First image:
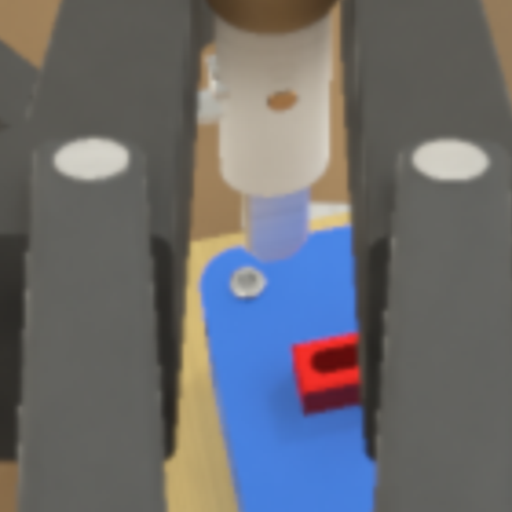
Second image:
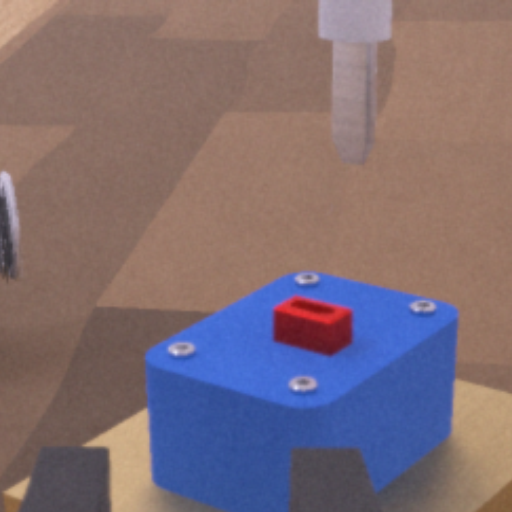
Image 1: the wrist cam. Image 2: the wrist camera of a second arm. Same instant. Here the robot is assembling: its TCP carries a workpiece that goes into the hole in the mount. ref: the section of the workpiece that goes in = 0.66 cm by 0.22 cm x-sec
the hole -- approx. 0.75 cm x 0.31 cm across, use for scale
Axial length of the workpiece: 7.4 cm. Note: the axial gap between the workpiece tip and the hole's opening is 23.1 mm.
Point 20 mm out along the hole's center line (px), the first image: (340, 259)
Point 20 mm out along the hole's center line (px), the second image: (313, 177)
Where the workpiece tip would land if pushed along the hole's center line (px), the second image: (350, 316)
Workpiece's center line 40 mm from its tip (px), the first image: (272, 16)
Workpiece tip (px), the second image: (353, 162)
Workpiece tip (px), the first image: (275, 255)
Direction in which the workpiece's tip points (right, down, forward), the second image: [0.04, 0.89, 0.46]
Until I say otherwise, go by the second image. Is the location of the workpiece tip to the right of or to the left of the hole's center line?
Right
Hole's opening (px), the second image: (312, 307)
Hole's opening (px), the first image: (343, 357)
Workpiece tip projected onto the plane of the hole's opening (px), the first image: (284, 369)
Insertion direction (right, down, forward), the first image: [0.05, 0.65, 0.76]
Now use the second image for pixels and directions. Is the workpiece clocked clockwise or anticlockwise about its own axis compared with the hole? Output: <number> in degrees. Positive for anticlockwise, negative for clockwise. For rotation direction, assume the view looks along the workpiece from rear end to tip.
0.5
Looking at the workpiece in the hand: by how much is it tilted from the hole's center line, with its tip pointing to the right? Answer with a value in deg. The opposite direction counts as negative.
0.4
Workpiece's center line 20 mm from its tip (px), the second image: (355, 13)
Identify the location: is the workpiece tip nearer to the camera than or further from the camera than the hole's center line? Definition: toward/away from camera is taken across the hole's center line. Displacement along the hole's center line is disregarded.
Nearer
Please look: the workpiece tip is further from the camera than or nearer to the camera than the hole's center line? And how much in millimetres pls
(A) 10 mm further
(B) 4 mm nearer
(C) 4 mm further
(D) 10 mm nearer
B
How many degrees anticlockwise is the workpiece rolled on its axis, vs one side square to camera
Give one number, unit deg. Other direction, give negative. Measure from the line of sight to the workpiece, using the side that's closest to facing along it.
-31.5
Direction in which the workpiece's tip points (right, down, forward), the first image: [0.02, 0.63, 0.78]
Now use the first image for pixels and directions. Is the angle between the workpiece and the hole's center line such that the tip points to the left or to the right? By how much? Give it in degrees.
Left, 1.8°
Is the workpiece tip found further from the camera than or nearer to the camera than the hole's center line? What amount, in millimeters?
Nearer, 1 mm
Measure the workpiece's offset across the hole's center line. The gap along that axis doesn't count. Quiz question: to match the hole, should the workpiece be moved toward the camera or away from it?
Away from it
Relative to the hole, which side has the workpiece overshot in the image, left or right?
Left
